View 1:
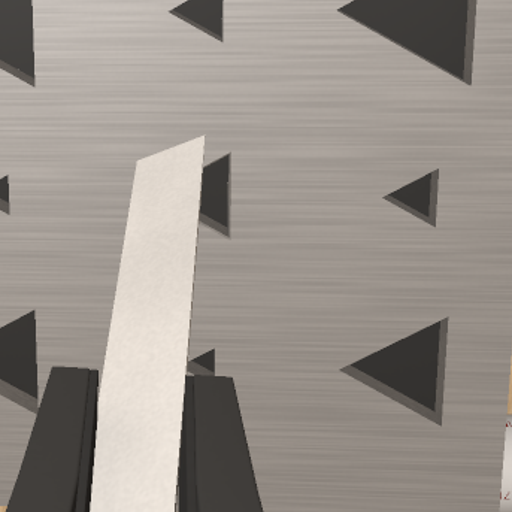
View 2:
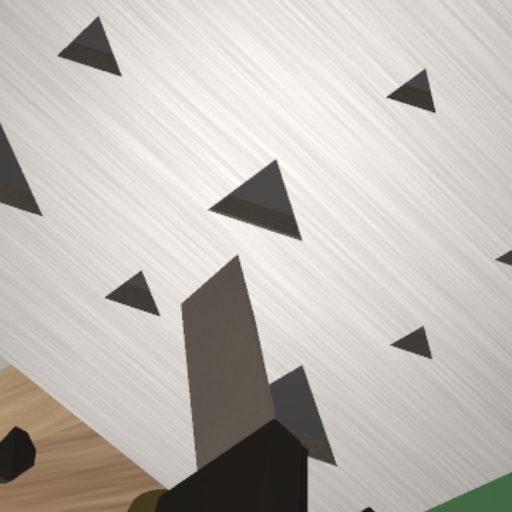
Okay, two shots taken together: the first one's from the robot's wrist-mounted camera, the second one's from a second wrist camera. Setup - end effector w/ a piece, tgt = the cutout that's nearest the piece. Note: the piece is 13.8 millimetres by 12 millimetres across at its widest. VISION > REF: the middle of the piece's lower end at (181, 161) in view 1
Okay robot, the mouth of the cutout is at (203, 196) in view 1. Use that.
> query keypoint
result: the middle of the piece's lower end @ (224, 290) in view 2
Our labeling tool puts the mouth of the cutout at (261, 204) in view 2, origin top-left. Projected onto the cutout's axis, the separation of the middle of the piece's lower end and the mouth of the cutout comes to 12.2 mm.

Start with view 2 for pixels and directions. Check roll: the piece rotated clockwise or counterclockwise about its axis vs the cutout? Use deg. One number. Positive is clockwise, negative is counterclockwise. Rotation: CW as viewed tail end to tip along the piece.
+3
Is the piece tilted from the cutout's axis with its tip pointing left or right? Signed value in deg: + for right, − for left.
-14
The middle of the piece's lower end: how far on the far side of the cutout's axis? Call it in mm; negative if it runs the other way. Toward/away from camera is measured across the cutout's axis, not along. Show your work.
View 2: tip at (224, 290), cutout at (261, 204)
View 1: tip at (181, 161), cutout at (203, 196)
Let g be the gap along the axis, d the offset away from view 2's camera, and s the offset to the right in view 2
s ≈ -1.4 mm
In view 2 it looks 16.6 mm out along the axis: 0.62 g + 0.78 d = 16.6
In view 1 it looks -6.6 mm out along the axis: 0.32 g - 0.86 d + 0.4 s = -6.6
Solving: g = 12.2 mm, d = 11.6 mm
So: +11.6
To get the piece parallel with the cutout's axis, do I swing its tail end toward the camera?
no
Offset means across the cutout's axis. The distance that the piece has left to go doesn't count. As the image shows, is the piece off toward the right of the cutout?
No
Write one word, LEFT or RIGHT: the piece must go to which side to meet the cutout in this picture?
RIGHT
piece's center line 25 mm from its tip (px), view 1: (171, 254)
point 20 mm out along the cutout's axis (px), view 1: (206, 232)
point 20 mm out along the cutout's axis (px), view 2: (238, 275)
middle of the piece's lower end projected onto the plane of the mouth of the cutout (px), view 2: (238, 248)
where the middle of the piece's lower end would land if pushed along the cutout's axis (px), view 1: (180, 143)
